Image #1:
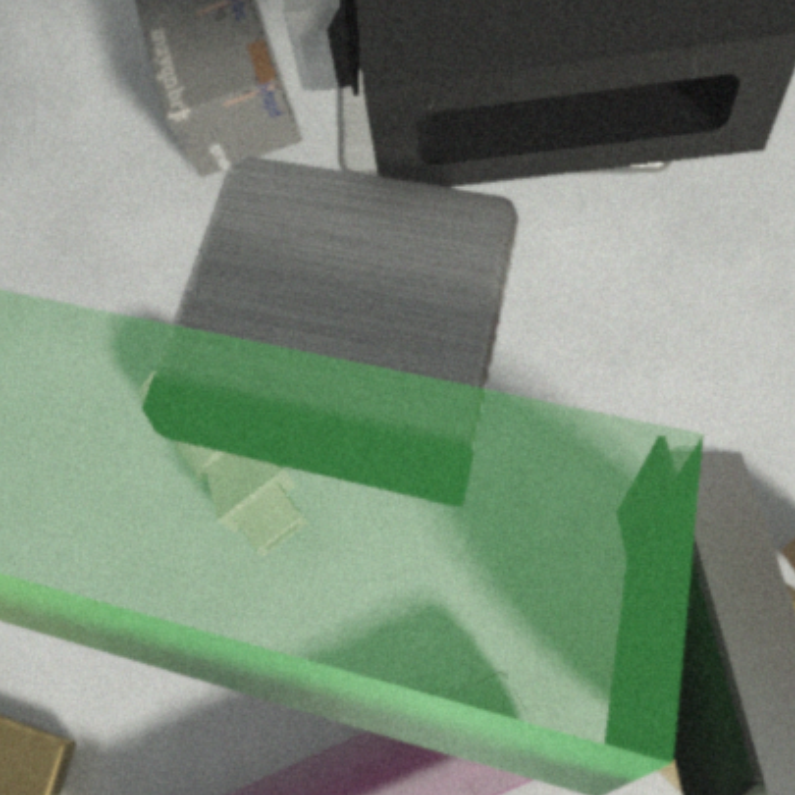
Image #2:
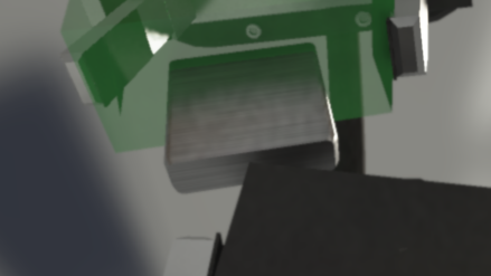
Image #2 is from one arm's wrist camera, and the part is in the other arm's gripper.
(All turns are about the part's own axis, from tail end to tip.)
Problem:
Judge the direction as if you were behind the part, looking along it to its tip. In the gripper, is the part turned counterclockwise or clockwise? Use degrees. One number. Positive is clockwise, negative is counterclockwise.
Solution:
-9

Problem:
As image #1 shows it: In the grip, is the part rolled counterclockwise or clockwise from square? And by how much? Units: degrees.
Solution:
9° counterclockwise

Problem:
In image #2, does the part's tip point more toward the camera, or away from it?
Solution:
toward

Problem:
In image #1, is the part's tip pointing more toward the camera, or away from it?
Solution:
away

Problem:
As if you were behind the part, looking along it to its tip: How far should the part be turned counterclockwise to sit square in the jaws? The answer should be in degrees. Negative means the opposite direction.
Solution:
-9
